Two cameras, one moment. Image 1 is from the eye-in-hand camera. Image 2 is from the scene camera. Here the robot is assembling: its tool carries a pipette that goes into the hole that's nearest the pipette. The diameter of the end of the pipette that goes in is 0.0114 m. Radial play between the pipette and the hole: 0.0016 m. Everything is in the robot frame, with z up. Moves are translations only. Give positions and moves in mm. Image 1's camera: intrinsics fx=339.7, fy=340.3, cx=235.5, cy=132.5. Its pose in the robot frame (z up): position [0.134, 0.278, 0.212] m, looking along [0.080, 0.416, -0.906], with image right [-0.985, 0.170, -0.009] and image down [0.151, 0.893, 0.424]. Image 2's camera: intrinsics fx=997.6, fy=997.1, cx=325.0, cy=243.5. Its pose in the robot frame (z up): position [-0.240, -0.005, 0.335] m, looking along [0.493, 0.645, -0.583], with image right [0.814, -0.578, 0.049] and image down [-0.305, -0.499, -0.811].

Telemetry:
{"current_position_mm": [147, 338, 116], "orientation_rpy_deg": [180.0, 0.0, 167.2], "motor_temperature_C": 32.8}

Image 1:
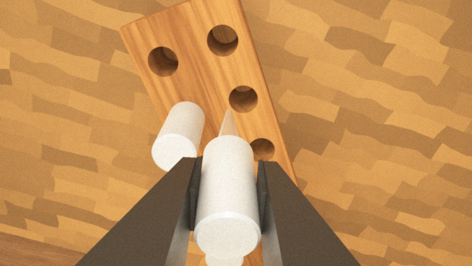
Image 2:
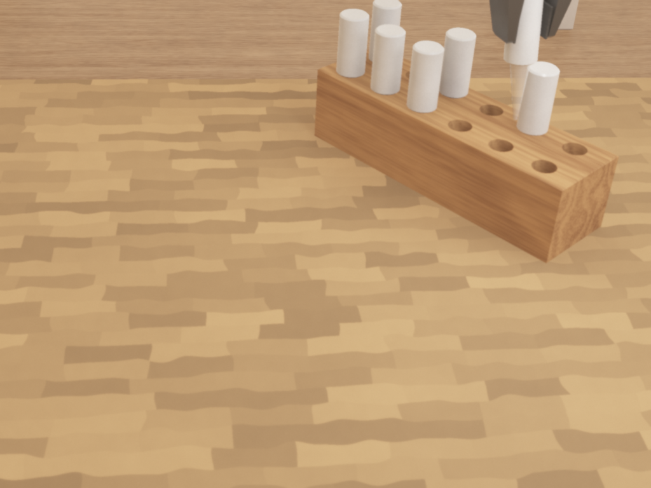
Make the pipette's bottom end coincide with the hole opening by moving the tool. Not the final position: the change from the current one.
[-7, 1, -16]
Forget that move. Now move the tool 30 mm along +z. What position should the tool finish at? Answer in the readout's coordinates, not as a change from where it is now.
[147, 338, 146]
